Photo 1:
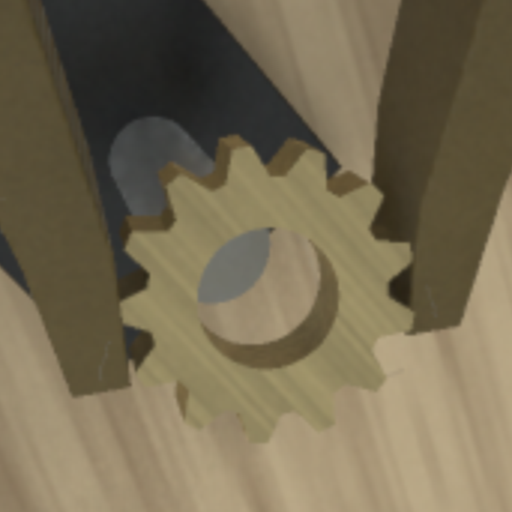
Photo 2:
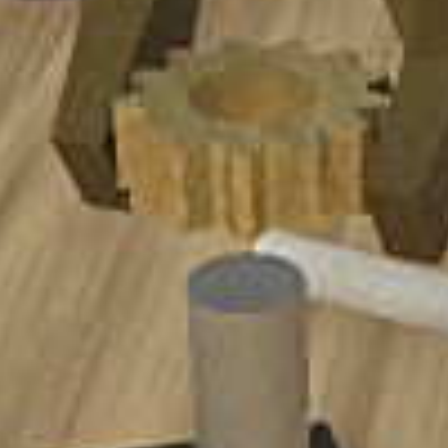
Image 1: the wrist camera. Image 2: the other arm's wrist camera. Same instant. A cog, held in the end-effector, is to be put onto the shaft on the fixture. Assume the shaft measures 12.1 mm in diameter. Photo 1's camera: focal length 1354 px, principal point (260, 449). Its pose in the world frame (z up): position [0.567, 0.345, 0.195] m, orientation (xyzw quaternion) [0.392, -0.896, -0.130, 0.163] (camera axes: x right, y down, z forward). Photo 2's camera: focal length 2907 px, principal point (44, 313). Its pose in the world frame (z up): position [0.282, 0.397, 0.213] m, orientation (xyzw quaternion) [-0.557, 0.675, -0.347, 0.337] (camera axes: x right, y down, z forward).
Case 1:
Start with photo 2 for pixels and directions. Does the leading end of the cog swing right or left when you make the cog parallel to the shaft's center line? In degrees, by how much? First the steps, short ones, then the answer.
Leading end at (257, 176)
10 mm back along its center line: (253, 84)
If it were straight, that would be at (254, 86)
The difference has a component of 0.8 px left
At about 10.35 px/mm, that's 0.8 / 10.35 = 0.1 mm
Its rear end leans asin(0.1 / 10) = 1° that way, so its leading end points right
=> 1° left
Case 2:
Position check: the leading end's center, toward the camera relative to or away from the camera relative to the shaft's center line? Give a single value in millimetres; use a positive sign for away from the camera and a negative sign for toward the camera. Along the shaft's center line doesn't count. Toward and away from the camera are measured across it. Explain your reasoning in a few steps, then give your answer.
Photo 2: leading end at (257, 176), shaft at (246, 282)
Photo 1: leading end at (253, 279), shaft at (213, 247)
Let g be the gap along the axis, d the offset away from photo 2's camera, and s the offset to the right in photo 2
s ≈ 1.5 mm
In photo 2 it looks 10.4 mm out along the axis: 0.85 g + 0.53 d = 10.4
In photo 1 it looks 4.7 mm out along the axis: 0.27 g - 0.96 d + 0.07 s = 4.7
Solving: g = 12.9 mm, d = -1.1 mm
=> -1.1
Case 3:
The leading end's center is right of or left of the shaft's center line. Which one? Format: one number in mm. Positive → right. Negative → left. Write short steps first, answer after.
Leading end at (257, 176), shaft at (246, 282)
Gap along the axis ≈ 12.9 mm
Pushed straight on, it lands at (260, 287)
Its miss has a component of 14.6 px right
Scale that way ≈ 9.91 px/mm
Offset = 14.6 / 9.91 = 1.5 mm
=> 1.5
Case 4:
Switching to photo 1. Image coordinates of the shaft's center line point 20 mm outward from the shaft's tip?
(248, 296)
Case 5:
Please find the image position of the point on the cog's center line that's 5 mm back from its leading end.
(261, 290)
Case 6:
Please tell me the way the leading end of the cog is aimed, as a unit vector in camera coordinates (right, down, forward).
[-0.16, -0.32, 0.93]
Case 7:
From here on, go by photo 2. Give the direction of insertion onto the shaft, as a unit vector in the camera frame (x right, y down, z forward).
[0.07, 0.84, 0.53]
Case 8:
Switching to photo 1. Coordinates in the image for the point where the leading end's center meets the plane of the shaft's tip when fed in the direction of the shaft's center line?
(230, 248)
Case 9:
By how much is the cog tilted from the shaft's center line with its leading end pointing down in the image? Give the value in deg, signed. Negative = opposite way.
3
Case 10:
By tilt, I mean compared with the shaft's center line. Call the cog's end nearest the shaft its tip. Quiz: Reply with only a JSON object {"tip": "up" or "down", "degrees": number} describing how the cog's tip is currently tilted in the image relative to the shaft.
{"tip": "down", "degrees": 3}
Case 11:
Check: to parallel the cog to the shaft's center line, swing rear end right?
yes
